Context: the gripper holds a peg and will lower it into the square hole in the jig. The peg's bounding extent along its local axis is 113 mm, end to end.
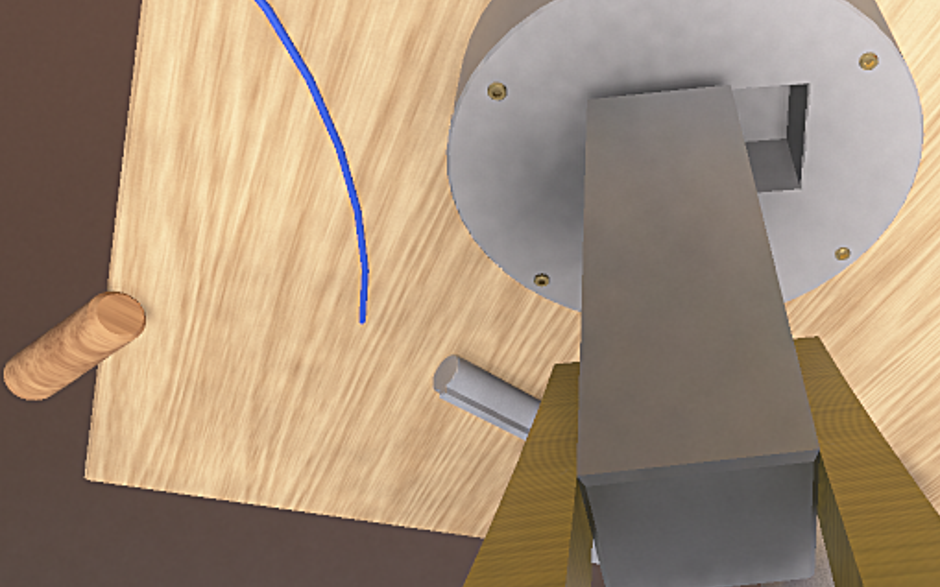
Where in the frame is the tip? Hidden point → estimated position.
(664,148)

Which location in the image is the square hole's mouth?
(736,146)

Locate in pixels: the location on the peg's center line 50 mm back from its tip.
(678,274)

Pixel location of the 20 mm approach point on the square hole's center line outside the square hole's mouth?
(745,193)

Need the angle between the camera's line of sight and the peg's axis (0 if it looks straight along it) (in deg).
34.5 deg

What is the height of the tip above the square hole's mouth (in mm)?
9.6 mm

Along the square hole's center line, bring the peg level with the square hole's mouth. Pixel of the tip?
(662,126)

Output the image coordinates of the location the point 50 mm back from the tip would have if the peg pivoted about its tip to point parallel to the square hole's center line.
(679,289)

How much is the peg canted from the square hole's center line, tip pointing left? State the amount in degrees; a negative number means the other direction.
0.6

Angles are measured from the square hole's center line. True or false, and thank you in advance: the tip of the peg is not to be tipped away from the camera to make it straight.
True

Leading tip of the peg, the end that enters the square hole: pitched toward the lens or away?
Away

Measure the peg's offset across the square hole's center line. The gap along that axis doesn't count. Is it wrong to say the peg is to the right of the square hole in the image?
Yes

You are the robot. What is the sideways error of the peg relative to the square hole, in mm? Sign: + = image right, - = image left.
-20.0 mm

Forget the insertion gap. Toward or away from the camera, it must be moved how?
Away from the camera
